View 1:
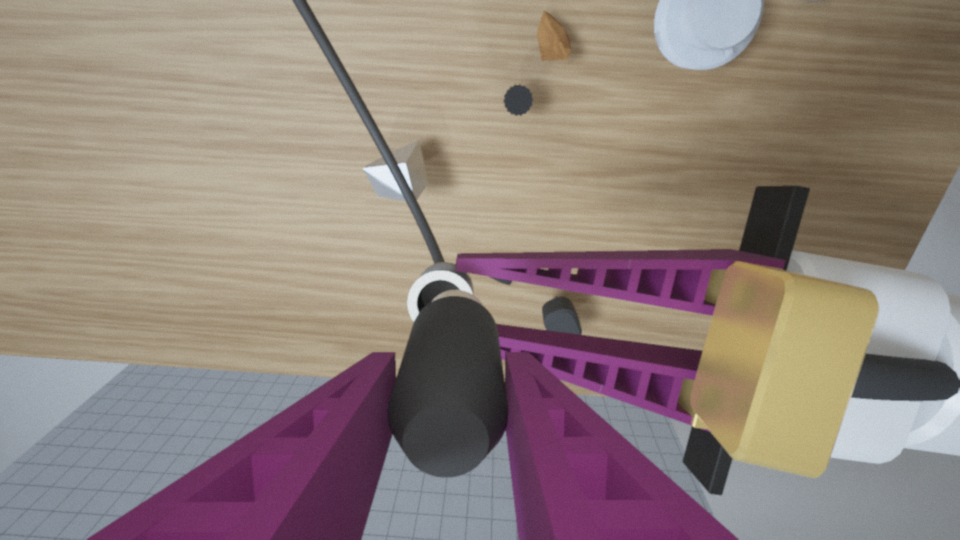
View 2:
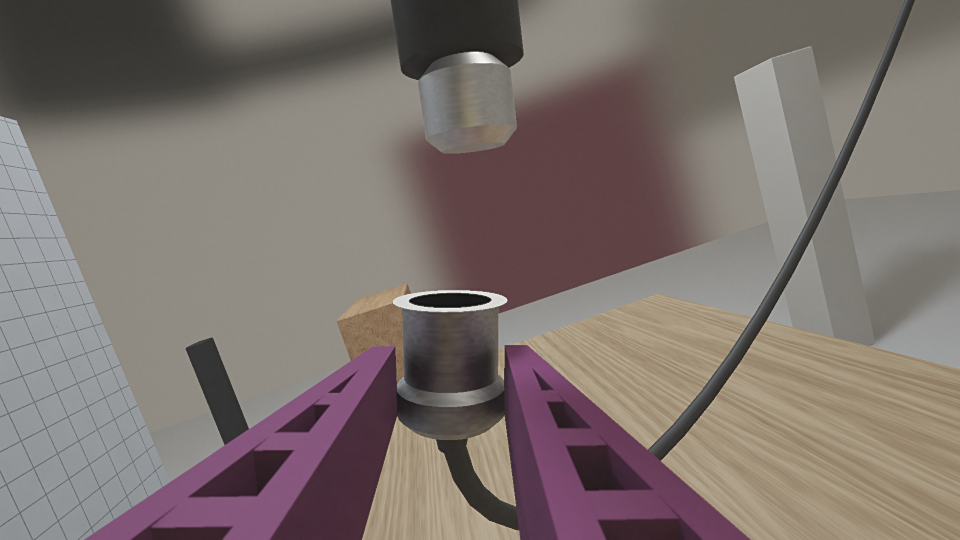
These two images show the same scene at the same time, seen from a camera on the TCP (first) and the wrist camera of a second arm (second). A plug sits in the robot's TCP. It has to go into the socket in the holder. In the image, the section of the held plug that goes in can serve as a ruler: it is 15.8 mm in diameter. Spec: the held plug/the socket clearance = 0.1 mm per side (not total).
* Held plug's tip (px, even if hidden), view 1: (456, 314)
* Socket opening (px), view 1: (440, 303)
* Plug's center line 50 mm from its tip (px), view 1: (446, 431)
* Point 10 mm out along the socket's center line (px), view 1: (438, 310)
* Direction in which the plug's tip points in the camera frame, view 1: [-0.02, -0.28, 0.96]
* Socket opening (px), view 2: (450, 299)
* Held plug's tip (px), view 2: (473, 148)
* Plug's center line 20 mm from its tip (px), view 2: (457, 26)
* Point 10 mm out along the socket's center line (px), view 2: (449, 248)
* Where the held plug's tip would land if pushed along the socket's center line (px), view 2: (473, 305)
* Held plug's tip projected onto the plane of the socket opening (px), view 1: (459, 293)
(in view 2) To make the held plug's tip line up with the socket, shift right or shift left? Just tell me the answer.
Left
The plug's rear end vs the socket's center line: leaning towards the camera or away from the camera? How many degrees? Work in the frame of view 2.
Towards, 1.3°
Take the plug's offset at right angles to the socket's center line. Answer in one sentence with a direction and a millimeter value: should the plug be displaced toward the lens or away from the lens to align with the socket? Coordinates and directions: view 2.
It should be displaced 5.7 mm away from the lens.
